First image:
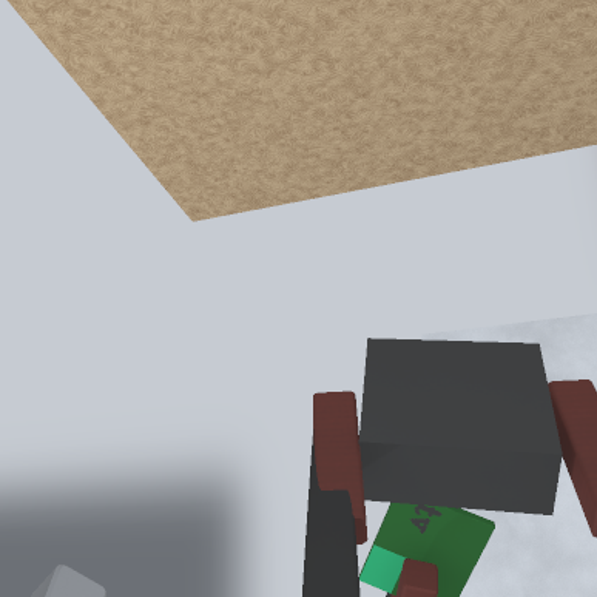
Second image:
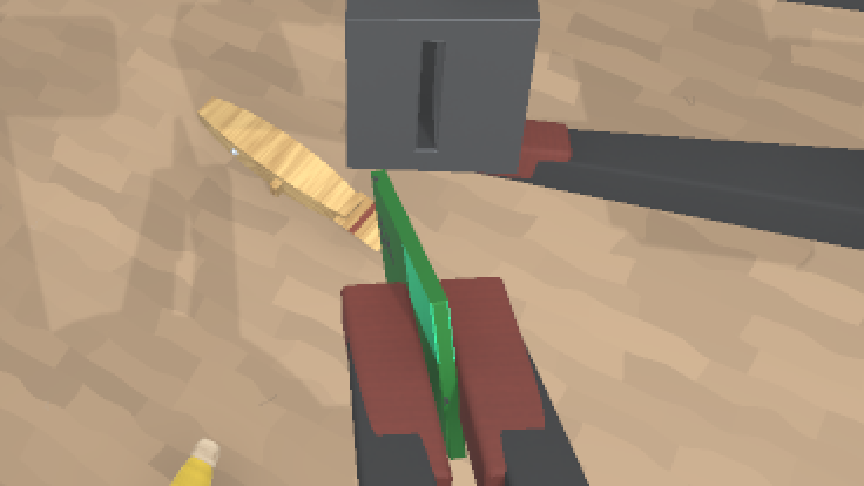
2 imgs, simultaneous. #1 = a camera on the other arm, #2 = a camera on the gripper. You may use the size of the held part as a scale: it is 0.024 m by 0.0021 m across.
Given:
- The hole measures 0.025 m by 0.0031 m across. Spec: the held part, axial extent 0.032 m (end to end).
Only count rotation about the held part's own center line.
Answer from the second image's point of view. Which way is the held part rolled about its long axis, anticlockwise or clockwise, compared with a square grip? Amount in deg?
5° anticlockwise

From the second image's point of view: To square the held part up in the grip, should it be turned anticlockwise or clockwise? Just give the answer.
Clockwise

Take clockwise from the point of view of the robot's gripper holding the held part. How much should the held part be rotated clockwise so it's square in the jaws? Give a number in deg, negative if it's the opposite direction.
5

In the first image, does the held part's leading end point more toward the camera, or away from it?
Toward
